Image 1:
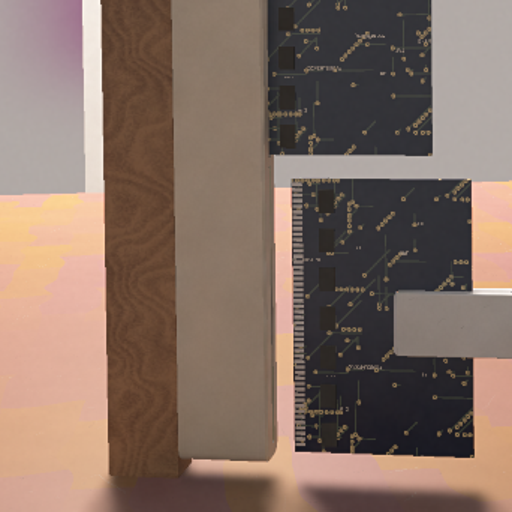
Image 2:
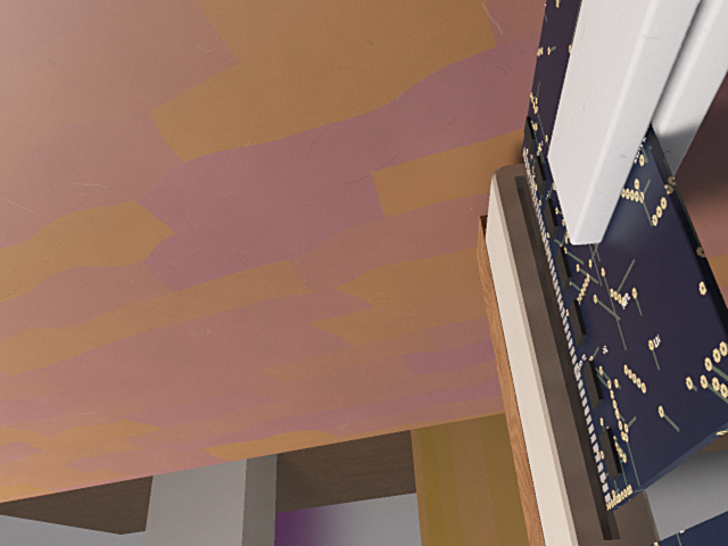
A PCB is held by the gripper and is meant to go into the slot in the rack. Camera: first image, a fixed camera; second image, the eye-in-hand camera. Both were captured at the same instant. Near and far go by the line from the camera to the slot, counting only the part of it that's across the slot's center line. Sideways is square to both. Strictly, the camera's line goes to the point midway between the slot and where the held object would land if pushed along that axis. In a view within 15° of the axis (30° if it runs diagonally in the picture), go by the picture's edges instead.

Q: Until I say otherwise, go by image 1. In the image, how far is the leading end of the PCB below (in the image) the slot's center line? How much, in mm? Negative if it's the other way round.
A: 3.6
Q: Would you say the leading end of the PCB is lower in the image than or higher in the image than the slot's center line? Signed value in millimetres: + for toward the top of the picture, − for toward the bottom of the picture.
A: -3.6
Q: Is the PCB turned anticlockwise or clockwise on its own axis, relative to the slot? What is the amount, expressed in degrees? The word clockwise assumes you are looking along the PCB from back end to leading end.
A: 1° clockwise
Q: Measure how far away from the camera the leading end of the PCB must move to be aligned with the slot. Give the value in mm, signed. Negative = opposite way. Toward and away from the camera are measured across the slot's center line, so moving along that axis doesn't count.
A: -0.6
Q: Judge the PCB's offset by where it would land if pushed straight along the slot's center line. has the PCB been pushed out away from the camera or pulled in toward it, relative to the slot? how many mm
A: pushed out away from the camera, 0.6 mm
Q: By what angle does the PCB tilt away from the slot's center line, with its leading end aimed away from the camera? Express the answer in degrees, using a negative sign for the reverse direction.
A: 0
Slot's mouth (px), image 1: (271, 304)
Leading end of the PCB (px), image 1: (293, 314)
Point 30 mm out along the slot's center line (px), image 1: (353, 306)
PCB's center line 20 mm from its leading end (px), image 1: (347, 316)
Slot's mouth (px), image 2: (557, 325)
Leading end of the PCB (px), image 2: (560, 297)
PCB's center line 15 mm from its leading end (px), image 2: (571, 265)
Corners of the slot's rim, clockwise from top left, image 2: (514, 179), (526, 177), (619, 534), (602, 535)
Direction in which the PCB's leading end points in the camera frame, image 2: [0.11, 0.52, 0.85]
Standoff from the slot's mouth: 7.9 mm
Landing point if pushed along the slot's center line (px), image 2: (555, 312)
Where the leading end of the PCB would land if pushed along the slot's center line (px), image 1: (271, 314)
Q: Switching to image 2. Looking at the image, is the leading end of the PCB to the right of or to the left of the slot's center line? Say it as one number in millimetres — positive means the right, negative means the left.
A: -1.6
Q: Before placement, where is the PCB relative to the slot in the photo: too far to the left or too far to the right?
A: It's too far to the left.
